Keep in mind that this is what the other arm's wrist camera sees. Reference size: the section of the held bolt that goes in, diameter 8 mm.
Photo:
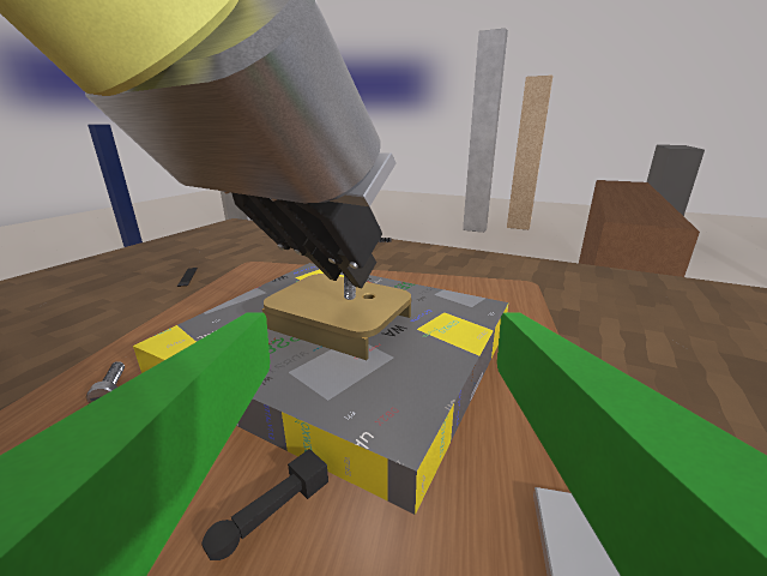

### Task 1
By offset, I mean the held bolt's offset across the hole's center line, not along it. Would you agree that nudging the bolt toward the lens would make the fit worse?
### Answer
Yes
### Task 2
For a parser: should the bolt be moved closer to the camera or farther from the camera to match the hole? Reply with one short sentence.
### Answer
It should be moved farther from the camera.
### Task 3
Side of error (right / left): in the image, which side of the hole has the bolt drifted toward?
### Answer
Left
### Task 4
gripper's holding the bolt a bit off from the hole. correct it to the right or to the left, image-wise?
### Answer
to the right
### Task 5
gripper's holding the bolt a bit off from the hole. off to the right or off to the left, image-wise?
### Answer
to the left
